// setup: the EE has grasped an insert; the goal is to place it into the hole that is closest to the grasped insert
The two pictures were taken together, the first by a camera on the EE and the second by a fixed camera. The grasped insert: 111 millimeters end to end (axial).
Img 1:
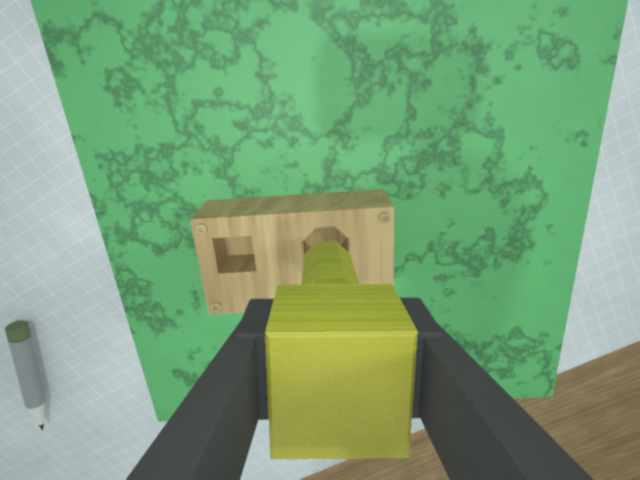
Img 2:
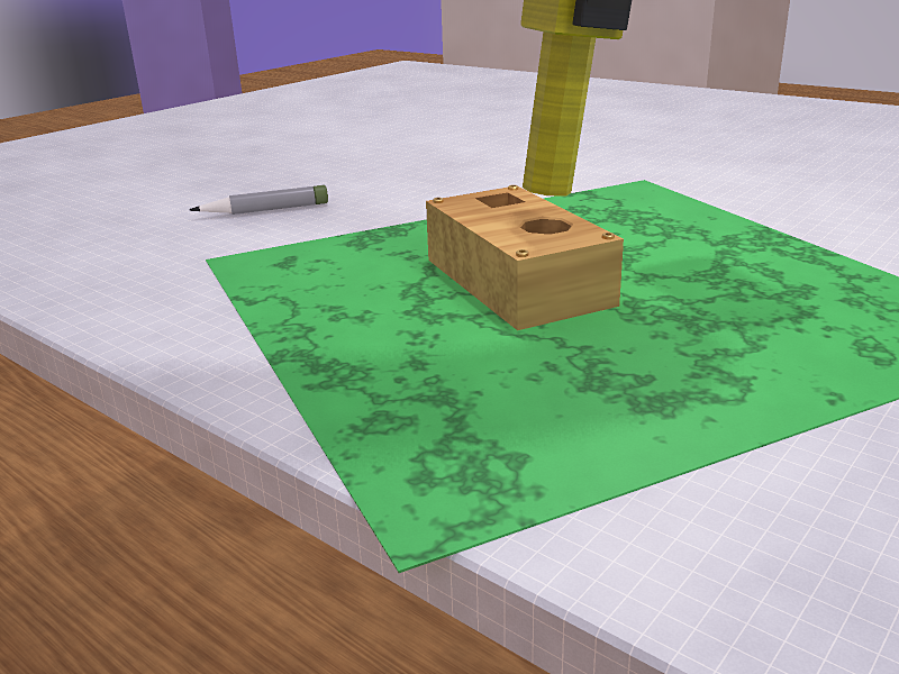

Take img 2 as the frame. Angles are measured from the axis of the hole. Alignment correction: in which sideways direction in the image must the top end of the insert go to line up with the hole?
Left
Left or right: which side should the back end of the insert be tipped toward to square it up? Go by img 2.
Left
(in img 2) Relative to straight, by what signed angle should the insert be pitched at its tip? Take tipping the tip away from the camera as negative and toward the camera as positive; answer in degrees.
-4°
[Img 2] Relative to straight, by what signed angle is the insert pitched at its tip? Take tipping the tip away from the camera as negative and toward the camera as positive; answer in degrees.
+4°
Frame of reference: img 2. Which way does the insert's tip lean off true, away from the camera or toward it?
Toward
